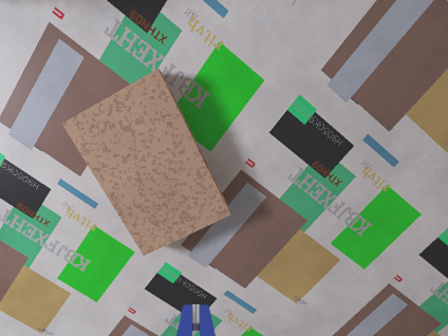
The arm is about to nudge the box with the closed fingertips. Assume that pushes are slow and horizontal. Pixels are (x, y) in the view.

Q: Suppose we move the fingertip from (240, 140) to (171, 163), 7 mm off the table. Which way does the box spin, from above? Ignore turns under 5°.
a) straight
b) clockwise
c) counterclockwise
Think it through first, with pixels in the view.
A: In the view, it goes mostly left.
The center of mass is at (152, 168).
The push's line passes through the center of mass.
Pushing left, through the center of mass, slides it with almost no turn.
Answer: a
